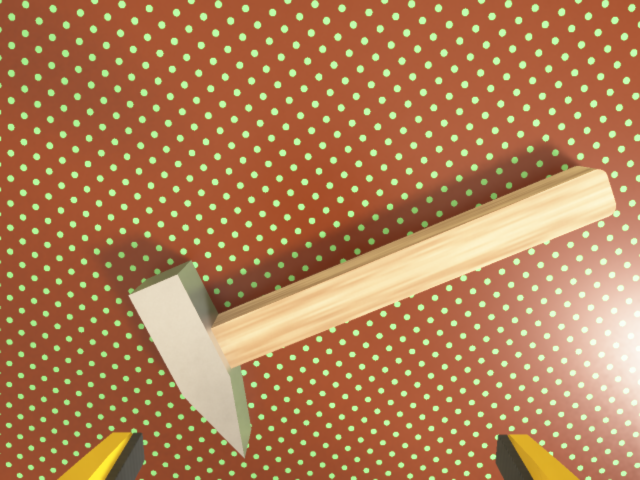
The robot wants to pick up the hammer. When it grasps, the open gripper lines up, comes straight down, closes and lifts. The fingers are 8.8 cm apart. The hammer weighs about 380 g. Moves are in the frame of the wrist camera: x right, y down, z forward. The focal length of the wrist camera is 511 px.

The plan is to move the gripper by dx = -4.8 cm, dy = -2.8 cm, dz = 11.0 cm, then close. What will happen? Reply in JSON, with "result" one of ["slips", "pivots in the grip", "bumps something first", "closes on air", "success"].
{"result": "bumps something first"}

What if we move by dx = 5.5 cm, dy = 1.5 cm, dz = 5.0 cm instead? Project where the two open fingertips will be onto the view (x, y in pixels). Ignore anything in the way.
[351, 432] and [604, 433]

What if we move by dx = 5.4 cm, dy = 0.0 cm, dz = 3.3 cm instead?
[353, 403] and [632, 404]
